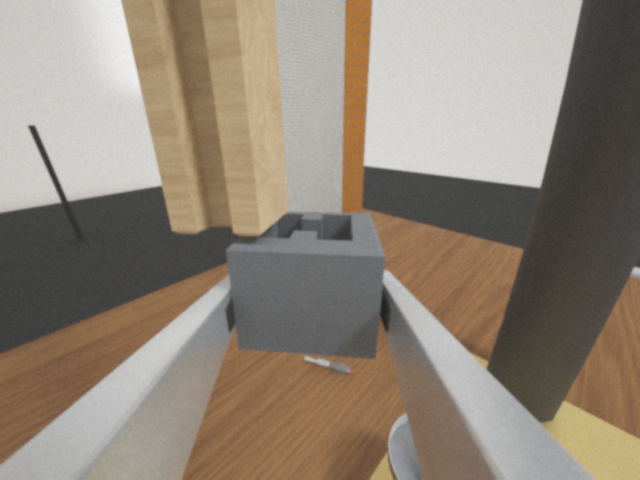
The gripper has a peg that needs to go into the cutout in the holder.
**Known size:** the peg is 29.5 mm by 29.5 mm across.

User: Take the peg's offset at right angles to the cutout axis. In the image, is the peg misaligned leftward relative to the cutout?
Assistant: Yes

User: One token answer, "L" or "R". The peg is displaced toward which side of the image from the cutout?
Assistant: L

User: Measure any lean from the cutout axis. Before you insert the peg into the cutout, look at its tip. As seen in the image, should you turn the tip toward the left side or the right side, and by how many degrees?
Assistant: The left side, 2 degrees

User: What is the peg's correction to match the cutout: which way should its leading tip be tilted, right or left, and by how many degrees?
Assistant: Left, 2 degrees

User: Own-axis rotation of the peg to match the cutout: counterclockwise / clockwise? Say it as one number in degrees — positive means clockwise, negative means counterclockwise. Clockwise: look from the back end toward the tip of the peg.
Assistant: -5

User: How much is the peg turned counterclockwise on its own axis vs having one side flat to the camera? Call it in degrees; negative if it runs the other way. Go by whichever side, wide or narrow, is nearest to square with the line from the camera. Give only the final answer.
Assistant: -28
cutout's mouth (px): (308, 224)
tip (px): (237, 222)
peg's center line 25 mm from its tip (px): (227, 149)
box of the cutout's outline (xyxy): [254, 213, 352, 240]
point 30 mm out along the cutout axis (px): (307, 141)
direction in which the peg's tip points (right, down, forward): [0.03, 0.94, 0.33]
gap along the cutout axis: 2.4 mm
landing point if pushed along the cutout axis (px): (238, 229)
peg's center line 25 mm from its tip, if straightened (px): (230, 149)
